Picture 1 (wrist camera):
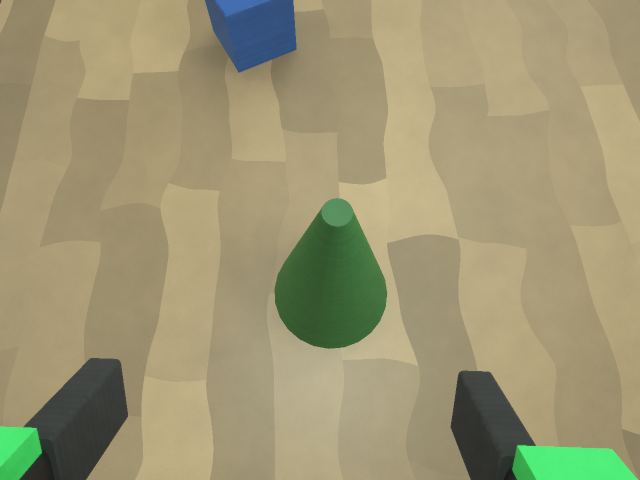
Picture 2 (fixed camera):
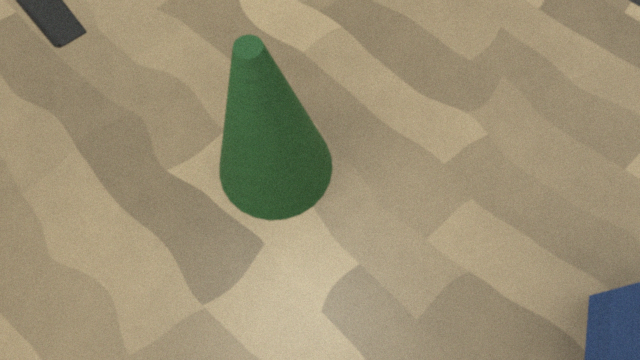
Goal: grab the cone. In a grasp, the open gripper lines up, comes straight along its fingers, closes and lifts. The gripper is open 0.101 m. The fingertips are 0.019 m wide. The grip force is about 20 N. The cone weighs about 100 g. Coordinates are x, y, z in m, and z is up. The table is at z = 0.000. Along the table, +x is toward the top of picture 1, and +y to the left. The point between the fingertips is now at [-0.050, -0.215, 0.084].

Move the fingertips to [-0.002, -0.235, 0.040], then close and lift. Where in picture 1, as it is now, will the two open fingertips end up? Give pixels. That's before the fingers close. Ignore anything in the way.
[231, 281] and [454, 288]

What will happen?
It's held firmly, and lifts cleanly.
